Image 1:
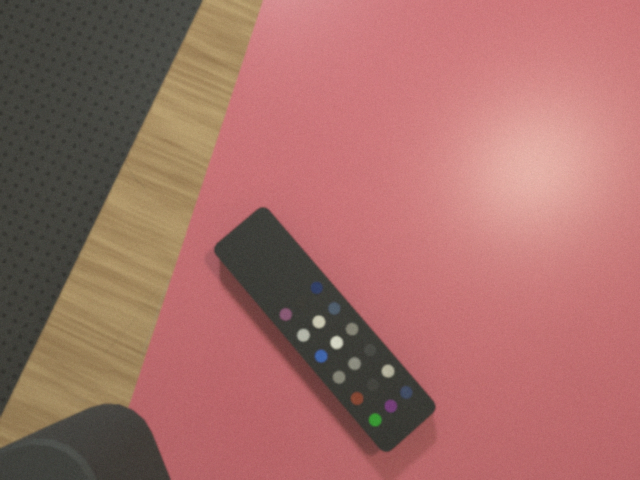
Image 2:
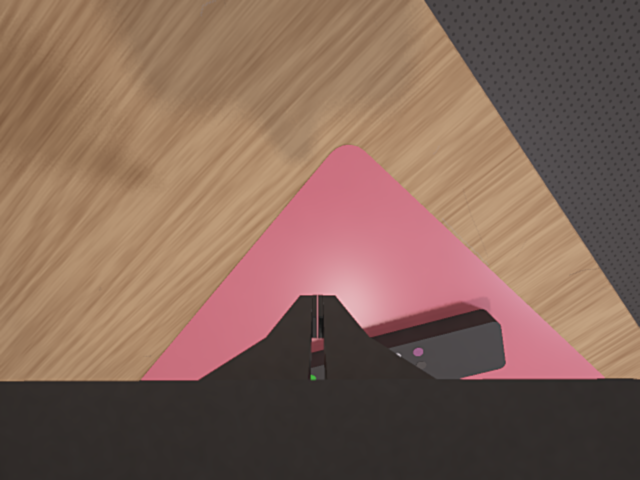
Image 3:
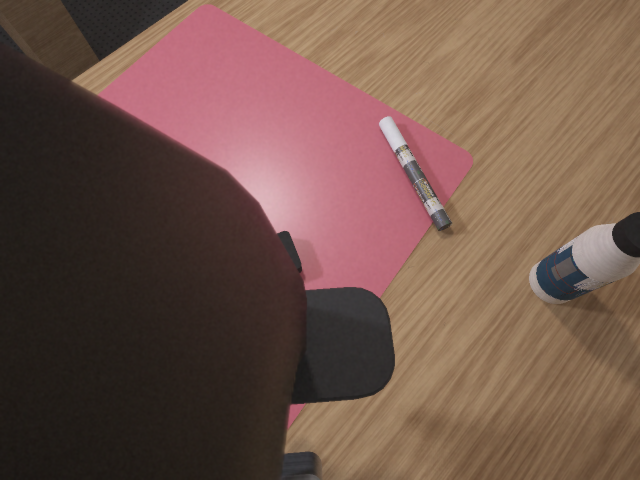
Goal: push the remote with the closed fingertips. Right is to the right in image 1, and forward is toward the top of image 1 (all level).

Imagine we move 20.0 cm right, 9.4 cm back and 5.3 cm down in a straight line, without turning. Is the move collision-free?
Yes
